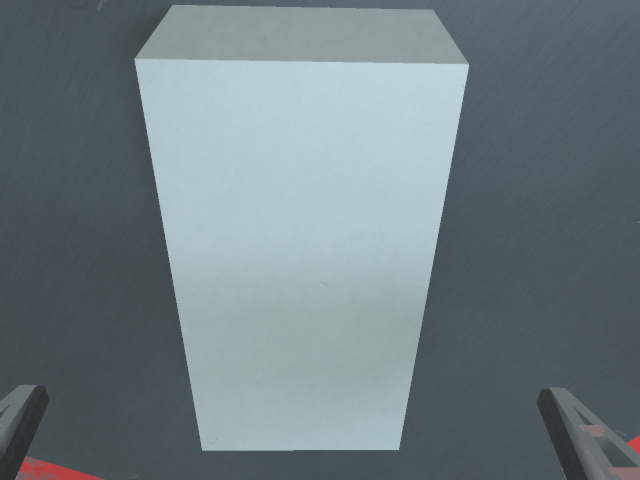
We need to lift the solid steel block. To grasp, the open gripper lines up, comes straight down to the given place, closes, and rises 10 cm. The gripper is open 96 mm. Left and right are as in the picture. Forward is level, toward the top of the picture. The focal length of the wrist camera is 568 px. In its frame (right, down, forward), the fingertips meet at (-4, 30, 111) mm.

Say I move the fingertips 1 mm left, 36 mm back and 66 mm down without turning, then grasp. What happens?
It swings in the fingers, since they grip too far from its center of mass.

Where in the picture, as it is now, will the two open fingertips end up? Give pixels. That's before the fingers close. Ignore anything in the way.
(150, 298) and (444, 301)

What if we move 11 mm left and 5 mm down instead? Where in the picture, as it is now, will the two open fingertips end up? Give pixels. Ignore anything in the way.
(1, 371) and (475, 374)

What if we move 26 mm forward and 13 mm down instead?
(31, 243) and (546, 250)
